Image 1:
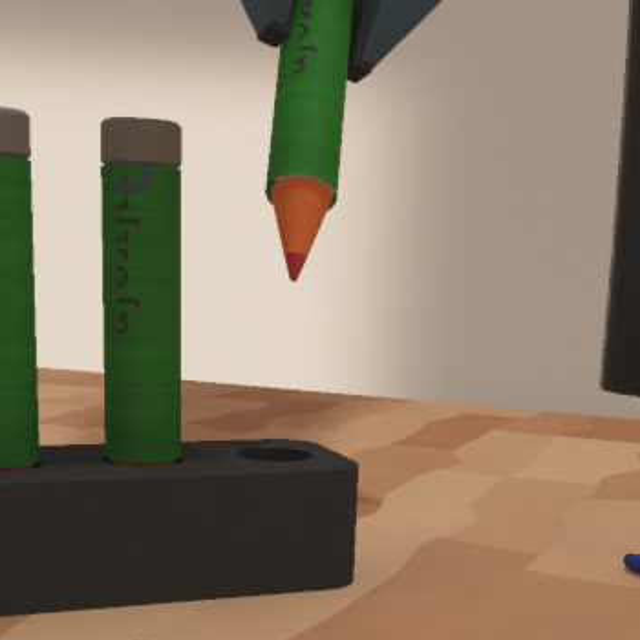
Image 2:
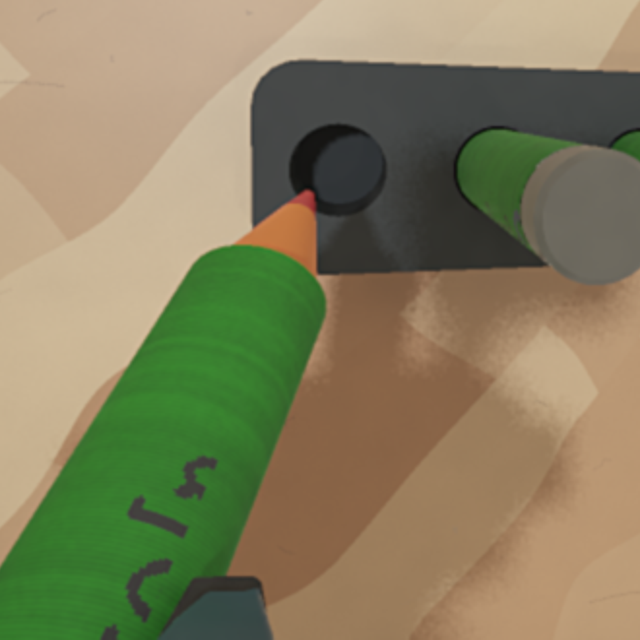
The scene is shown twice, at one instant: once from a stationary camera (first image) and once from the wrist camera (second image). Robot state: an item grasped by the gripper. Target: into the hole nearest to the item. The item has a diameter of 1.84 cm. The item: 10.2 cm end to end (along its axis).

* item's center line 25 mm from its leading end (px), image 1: (301, 192)
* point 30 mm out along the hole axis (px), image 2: (336, 184)
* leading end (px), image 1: (293, 279)
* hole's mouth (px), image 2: (338, 170)
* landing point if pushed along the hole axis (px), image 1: (288, 453)
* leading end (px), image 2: (308, 195)

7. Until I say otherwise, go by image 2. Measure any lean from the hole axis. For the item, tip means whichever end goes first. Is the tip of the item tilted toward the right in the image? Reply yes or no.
yes

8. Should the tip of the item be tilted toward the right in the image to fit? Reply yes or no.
no
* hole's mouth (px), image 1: (274, 454)

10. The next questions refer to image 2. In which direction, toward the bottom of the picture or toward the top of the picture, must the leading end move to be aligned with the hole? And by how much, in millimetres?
0.3 mm up

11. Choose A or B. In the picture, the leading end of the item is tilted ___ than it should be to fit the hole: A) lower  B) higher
B
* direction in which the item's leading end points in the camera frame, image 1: [-0.07, 0.96, -0.29]
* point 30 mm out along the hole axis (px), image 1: (277, 336)
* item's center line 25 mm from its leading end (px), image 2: (255, 302)

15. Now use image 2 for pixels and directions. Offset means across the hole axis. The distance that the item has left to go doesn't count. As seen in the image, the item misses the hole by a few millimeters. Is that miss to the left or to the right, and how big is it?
To the left, 4.1 mm

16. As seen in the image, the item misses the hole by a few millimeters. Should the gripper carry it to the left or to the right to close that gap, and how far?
To the right, 4.1 mm
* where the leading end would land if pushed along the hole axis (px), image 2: (318, 172)
